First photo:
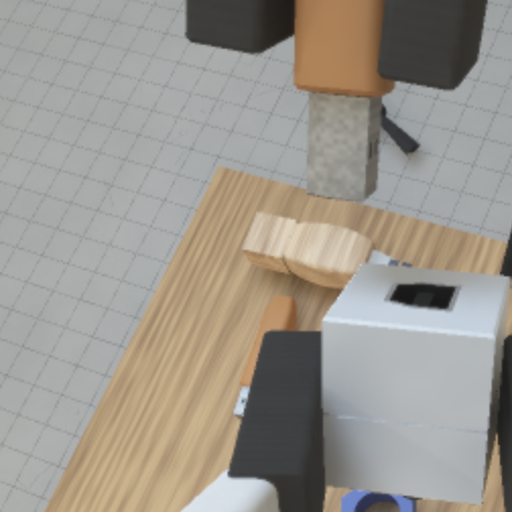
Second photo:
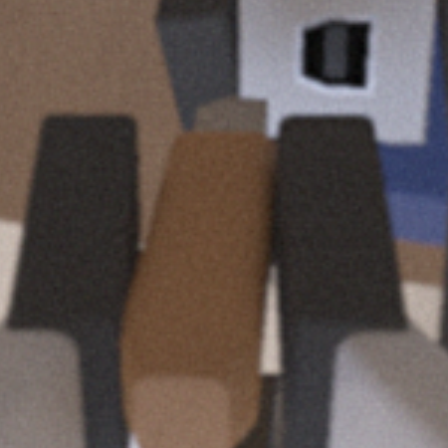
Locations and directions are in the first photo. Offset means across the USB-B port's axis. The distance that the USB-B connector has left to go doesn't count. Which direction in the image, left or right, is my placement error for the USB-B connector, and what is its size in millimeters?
Left, 10.5 mm
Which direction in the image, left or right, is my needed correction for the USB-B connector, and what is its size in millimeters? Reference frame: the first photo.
Right, 10.5 mm
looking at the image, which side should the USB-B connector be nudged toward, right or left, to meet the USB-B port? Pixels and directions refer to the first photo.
right
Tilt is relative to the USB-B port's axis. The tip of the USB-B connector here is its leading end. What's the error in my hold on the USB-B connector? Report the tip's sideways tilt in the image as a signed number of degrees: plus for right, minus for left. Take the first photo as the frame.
-2°
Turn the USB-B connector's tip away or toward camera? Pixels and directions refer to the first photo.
away
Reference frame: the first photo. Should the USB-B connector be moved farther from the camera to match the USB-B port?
Yes
